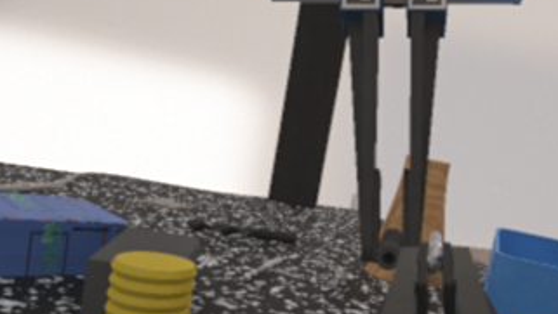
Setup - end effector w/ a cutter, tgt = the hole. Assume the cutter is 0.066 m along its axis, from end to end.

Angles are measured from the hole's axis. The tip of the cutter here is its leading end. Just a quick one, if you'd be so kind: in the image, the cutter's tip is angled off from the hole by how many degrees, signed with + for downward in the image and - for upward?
+3°
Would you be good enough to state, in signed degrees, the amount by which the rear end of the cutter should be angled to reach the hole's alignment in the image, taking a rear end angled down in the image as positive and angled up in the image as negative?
+3°
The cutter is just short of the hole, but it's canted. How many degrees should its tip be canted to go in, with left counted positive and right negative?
+2°
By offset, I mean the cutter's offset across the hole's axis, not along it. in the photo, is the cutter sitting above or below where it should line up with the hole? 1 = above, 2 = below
1
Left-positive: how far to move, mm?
17 mm
